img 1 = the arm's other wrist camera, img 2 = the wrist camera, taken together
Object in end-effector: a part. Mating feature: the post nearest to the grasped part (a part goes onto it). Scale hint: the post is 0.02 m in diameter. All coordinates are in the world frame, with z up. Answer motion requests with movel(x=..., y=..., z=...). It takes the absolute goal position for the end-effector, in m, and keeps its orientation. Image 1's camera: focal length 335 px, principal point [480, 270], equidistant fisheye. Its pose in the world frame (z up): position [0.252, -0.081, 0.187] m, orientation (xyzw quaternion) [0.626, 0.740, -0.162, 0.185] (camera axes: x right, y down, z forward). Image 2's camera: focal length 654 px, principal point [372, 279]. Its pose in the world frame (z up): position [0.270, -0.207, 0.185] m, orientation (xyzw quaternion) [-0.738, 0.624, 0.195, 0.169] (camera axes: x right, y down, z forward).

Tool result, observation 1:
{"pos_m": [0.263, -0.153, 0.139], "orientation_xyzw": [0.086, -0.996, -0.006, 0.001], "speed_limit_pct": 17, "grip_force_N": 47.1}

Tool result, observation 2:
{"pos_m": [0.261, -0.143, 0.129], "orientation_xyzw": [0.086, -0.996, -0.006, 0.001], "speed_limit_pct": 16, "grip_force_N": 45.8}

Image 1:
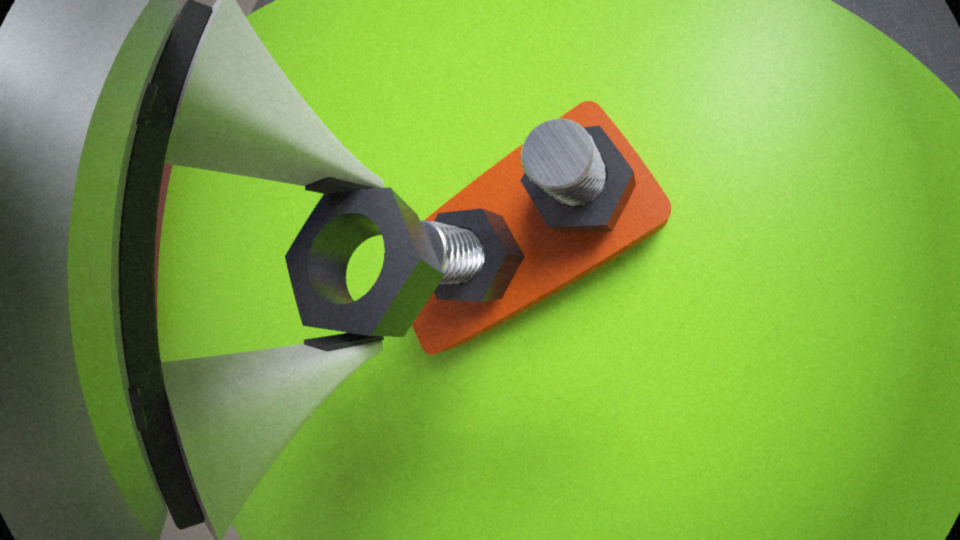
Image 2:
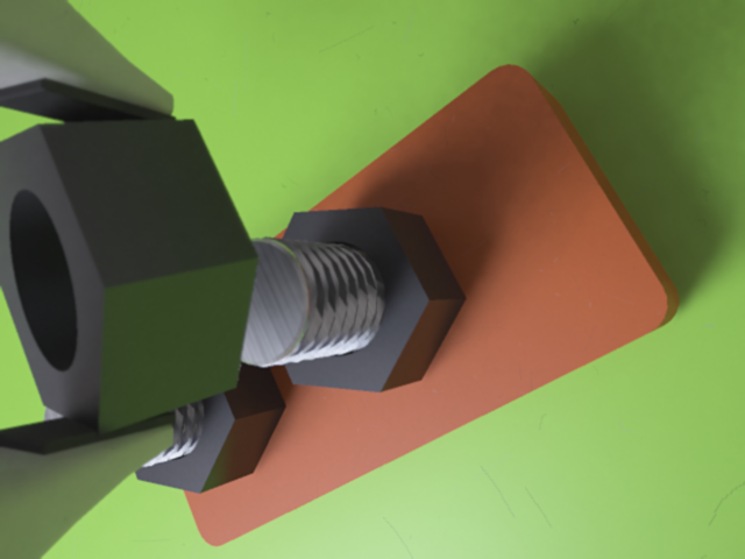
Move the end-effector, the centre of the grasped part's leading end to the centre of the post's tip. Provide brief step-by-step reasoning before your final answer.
Now at [0.261, -0.143, 0.129]
Move by [-0.006, 0.000, -0.016]
x: 0.261 - 0.006 = 0.255
y: -0.143 + 0.000 = -0.143
z: 0.129 - 0.016 = 0.113
Answer: movel(x=0.255, y=-0.143, z=0.113)

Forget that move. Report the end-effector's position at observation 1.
[0.263, -0.153, 0.139]
